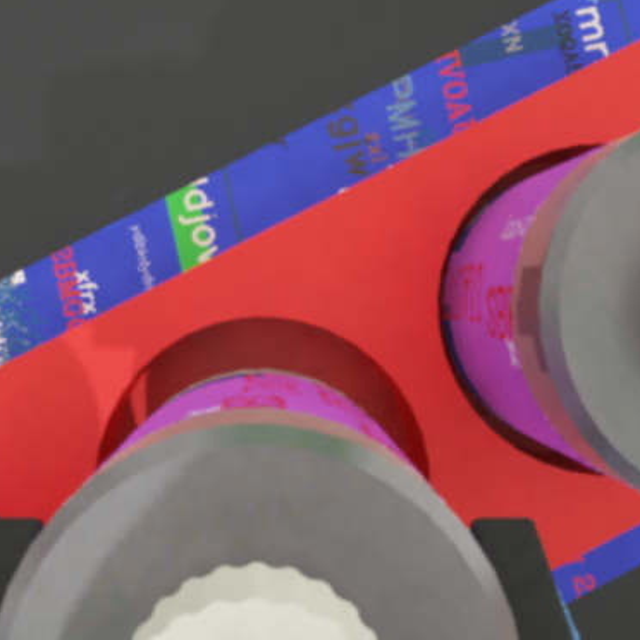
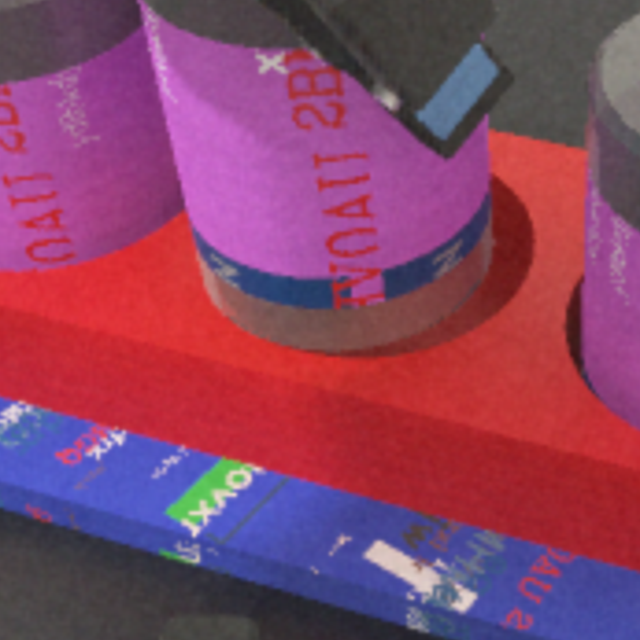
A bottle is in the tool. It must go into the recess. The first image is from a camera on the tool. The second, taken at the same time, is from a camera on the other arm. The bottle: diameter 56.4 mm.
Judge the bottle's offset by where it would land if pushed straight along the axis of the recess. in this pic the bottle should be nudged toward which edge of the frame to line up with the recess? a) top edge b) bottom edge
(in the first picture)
a
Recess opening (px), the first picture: (262, 484)
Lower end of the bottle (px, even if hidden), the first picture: (260, 519)
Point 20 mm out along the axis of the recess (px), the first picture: (263, 507)
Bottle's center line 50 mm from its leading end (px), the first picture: (257, 600)
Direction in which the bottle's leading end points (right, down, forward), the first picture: [0.01, 0.07, 1.00]
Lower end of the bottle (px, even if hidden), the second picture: (350, 255)
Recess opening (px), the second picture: (377, 243)
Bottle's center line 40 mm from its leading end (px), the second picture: (328, 90)
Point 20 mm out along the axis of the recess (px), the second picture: (368, 166)
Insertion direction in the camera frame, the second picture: [-0.03, 0.76, 0.65]
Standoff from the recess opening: 1 mm
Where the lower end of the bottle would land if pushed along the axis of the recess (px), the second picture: (350, 257)
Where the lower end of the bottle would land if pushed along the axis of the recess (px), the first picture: (260, 519)
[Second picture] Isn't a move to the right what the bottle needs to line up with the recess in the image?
Yes
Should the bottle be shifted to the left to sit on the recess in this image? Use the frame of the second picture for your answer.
No
